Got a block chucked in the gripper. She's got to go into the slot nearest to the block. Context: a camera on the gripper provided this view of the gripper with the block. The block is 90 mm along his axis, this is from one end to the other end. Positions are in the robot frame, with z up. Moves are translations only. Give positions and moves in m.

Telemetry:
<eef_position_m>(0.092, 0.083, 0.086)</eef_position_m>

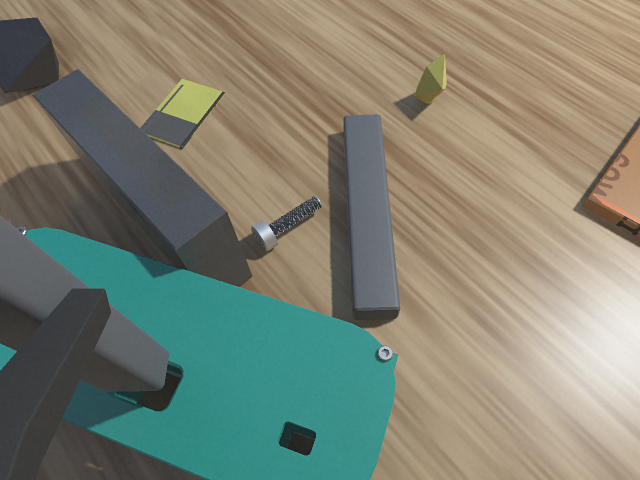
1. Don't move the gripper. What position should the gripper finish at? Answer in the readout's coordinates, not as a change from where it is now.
(0.092, 0.083, 0.086)
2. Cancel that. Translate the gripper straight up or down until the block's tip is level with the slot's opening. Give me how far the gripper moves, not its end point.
(0.000, 0.000, -0.006)
